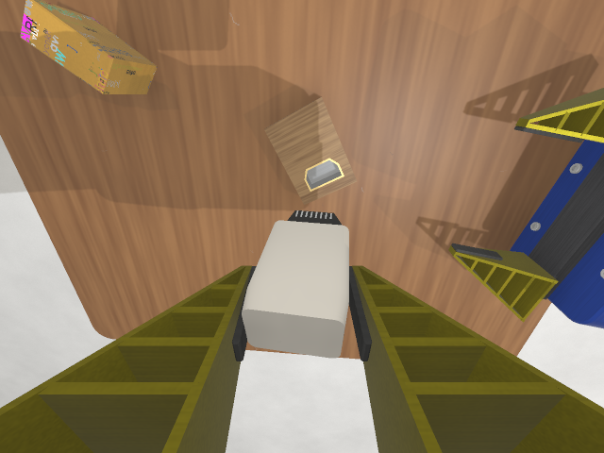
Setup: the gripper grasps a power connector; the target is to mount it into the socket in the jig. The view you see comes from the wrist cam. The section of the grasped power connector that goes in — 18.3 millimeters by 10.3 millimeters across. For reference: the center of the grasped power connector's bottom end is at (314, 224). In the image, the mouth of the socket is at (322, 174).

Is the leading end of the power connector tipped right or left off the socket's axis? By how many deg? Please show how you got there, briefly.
Leading end at (314, 224)
30 mm back along its center line: (300, 292)
If it were straight, that would be at (311, 281)
The difference has a component of 11.2 px left
At about 4.15 px/mm, that's 11.2 / 4.15 = 2.7 mm
Its rear end leans asin(2.7 / 30) = 5° that way, so its leading end points right
Final answer: right, 5°

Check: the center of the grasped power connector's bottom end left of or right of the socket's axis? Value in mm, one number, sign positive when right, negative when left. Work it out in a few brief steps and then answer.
Leading end at (314, 224), socket at (322, 174)
Gap along the axis ≈ 58.8 mm
Pushed straight in, it lands at (316, 175)
Its miss has a component of 5.8 px left
Scale that way ≈ 1.84 px/mm
Offset = 5.8 / 1.84 = 3.2 mm
Final answer: -3.2

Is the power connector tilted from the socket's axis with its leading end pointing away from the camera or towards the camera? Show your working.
If it were straight, the power connector would be seen about 27° from end-on
It's seen about 35° from end-on
Its rear end leans 35 - 27 = 8° away from the camera, so its leading end points towards the camera
Final answer: towards

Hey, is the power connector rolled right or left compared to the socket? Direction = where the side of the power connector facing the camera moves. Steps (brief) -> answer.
Across its leading end, its midline runs from (287, 222) to (341, 226)
Matched to the socket, that would run from (291, 232) to (339, 215)
So it's rolled about 27° right
Final answer: right

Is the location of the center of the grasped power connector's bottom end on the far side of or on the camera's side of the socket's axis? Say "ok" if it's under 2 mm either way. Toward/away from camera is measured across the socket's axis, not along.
ok

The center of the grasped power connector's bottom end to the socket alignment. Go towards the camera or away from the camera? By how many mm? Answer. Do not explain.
towards, 1.0 mm
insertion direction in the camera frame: [0.06, -0.46, 0.89]
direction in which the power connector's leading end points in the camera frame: [0.15, -0.57, 0.81]
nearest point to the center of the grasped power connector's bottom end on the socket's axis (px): (323, 221)
